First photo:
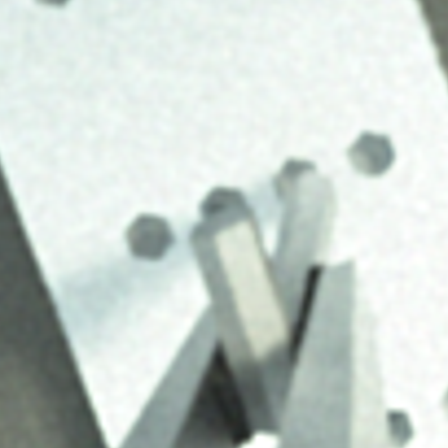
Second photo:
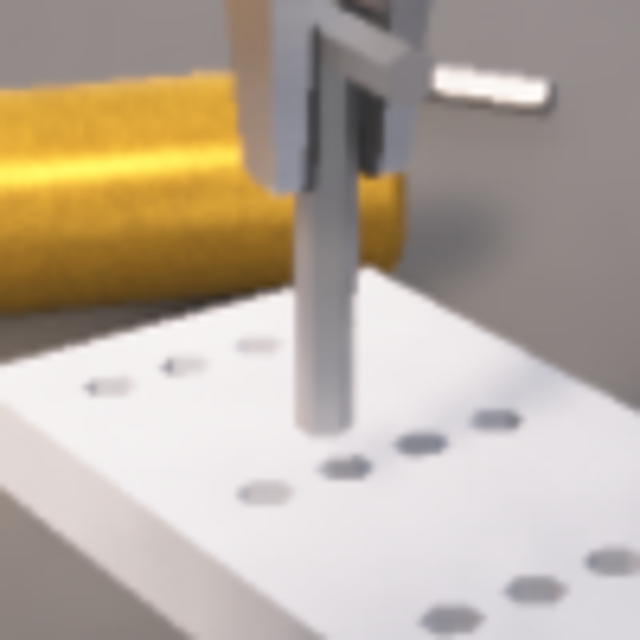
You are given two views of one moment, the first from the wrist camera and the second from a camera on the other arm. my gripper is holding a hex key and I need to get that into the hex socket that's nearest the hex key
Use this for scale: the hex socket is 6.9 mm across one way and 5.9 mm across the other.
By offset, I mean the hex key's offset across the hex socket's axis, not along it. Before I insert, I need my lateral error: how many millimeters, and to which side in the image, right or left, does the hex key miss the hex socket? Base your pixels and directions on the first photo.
2.2 mm, right
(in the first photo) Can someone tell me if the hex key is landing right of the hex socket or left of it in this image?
It's landing right of it.
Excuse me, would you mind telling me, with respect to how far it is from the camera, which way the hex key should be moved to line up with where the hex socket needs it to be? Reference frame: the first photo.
Farther from the camera
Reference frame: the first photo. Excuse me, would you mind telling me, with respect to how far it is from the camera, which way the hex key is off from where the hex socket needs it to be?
Too near the camera
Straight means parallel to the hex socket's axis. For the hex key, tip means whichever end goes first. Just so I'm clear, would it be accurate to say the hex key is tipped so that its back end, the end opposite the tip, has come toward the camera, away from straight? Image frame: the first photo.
Yes
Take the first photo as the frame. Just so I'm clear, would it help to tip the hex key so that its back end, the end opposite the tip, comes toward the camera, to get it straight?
No
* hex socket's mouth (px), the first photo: (297, 181)
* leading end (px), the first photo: (314, 193)
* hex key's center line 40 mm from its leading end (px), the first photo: (278, 361)
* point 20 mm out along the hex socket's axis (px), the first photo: (288, 255)
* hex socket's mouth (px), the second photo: (345, 468)
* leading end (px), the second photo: (323, 428)
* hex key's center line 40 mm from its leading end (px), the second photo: (329, 68)
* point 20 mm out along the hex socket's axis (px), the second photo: (338, 294)
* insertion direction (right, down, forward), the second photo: [0.01, 0.94, 0.34]
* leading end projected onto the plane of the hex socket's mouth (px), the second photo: (325, 473)
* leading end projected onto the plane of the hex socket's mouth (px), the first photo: (316, 175)
